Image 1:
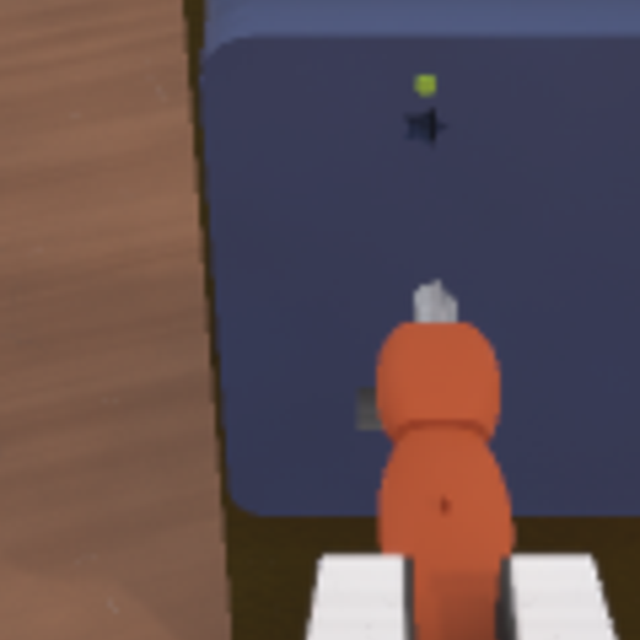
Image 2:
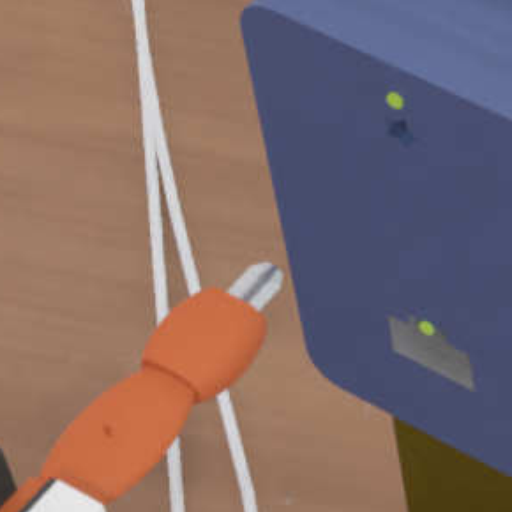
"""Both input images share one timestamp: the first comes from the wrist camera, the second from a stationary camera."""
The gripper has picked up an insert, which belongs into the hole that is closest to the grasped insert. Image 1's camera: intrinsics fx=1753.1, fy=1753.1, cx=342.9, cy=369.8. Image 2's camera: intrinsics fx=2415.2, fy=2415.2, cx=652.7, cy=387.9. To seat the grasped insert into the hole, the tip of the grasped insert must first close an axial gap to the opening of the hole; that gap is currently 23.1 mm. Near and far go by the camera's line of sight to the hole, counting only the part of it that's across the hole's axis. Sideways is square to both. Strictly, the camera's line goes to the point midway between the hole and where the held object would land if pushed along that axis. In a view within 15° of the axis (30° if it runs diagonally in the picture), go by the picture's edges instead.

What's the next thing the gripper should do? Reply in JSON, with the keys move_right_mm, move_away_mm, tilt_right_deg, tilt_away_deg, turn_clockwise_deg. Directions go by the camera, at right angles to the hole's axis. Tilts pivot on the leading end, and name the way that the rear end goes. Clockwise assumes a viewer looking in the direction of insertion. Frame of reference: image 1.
{"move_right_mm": 0.0, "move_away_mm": 0.0, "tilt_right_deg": 0, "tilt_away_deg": 0, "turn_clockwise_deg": 0}
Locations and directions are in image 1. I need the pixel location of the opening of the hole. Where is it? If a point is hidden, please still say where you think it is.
(424, 127)
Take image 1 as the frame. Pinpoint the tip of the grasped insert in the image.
(432, 289)
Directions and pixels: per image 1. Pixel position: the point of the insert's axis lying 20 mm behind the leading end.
(441, 460)
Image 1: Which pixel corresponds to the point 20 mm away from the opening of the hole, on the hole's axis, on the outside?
(431, 265)
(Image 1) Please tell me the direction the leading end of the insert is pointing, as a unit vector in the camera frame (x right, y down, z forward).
[0.00, -0.71, 0.70]
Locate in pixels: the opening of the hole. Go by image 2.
(400, 132)
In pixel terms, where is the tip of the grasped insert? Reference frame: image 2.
(274, 269)
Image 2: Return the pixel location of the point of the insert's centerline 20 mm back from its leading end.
(155, 397)
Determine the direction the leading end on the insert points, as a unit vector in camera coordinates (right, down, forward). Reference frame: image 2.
[0.53, -0.68, 0.51]
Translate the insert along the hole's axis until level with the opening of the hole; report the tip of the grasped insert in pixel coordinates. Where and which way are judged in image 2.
(400, 132)
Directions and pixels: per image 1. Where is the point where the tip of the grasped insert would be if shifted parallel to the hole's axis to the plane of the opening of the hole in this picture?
(424, 127)
